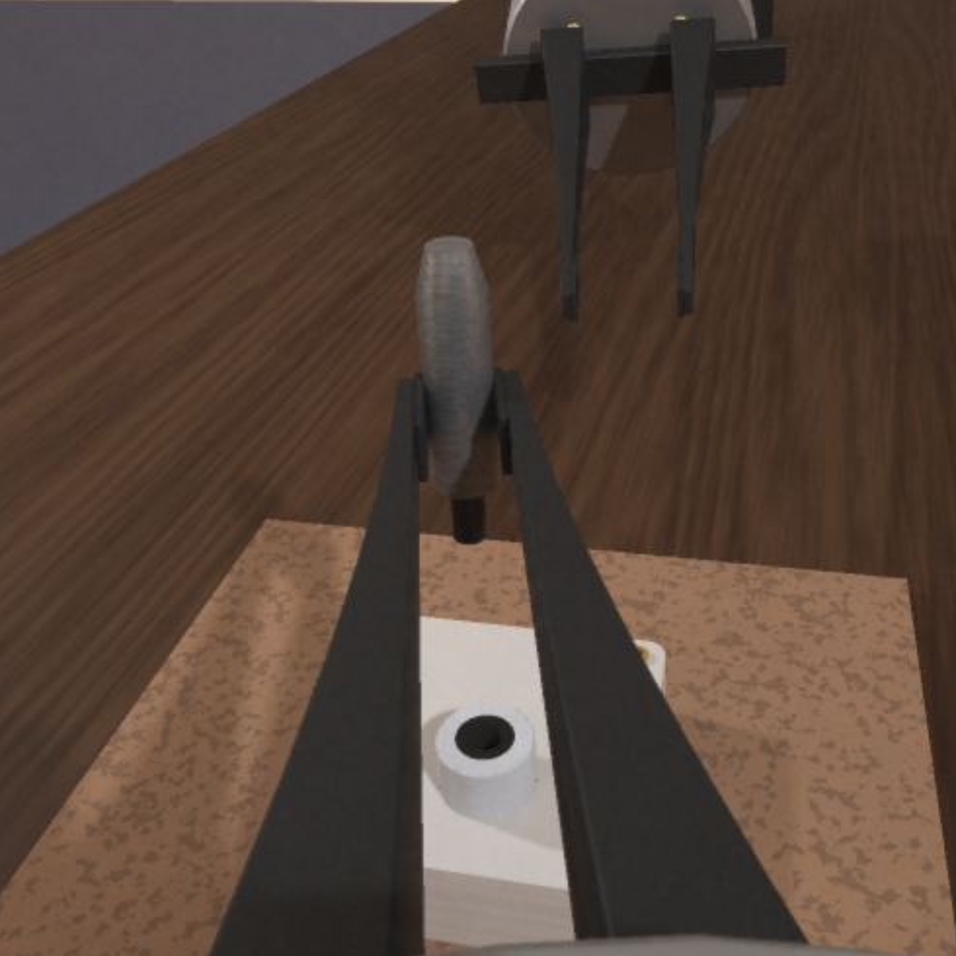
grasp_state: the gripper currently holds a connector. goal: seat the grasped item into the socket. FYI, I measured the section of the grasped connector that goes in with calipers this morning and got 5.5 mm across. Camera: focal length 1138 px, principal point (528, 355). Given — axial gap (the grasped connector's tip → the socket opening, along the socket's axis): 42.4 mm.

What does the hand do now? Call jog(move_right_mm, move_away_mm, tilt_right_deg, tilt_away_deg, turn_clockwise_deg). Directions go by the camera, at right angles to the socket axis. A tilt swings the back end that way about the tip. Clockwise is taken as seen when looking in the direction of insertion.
jog(0.0, -0.1, 0, 0, 0)

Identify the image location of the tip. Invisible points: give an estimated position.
(470, 538)

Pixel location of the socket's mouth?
(485, 737)

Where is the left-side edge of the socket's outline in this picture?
(467, 738)

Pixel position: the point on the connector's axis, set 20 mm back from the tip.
(462, 430)

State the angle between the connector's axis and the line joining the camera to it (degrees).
54.6

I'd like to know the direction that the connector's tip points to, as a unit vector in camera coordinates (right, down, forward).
[0.04, 0.89, 0.44]

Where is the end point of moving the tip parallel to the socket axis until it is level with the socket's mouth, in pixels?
(484, 736)

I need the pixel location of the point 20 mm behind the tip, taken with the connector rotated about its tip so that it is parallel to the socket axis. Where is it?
(462, 430)

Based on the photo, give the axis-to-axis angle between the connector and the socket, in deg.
0.2
